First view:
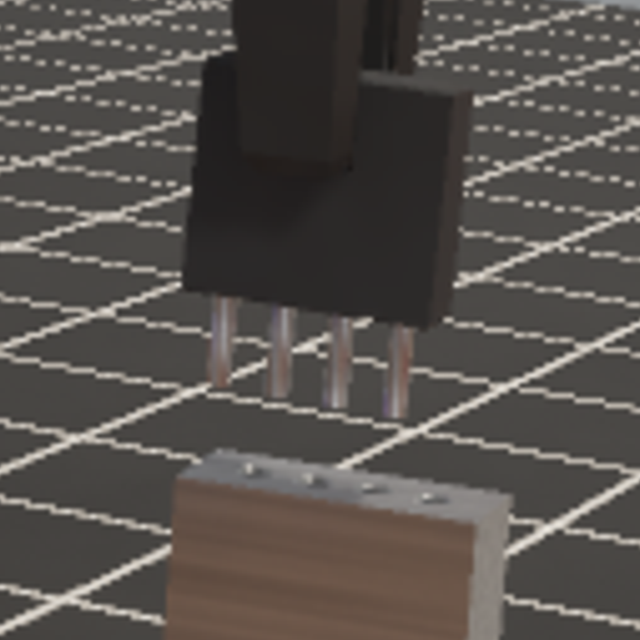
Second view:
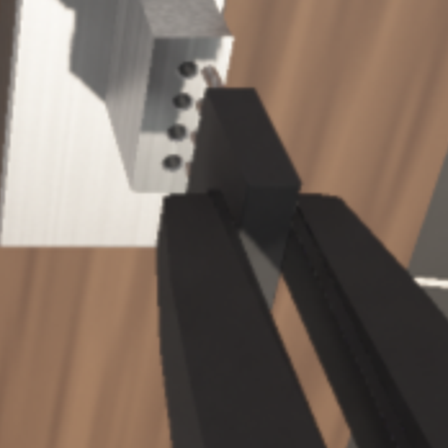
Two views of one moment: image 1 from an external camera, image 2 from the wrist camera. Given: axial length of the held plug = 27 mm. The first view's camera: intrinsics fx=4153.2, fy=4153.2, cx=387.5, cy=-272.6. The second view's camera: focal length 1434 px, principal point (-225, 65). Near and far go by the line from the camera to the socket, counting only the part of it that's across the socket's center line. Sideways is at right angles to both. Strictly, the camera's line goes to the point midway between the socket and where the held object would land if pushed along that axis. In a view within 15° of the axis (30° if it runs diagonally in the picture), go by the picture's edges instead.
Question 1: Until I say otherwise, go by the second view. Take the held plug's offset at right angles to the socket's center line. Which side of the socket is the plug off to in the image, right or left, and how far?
Right, 2.3 mm

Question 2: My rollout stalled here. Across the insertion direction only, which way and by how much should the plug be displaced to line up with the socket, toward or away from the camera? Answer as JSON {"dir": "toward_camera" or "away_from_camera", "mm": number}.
{"dir": "away_from_camera", "mm": 3.4}

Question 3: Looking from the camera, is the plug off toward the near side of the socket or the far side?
Near side

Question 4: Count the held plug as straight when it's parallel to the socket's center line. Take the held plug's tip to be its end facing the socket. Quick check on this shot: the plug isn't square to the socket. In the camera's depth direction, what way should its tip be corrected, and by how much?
Away from the camera, 2°

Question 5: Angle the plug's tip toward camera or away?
away

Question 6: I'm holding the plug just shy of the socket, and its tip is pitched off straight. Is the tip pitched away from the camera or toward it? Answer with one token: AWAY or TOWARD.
TOWARD
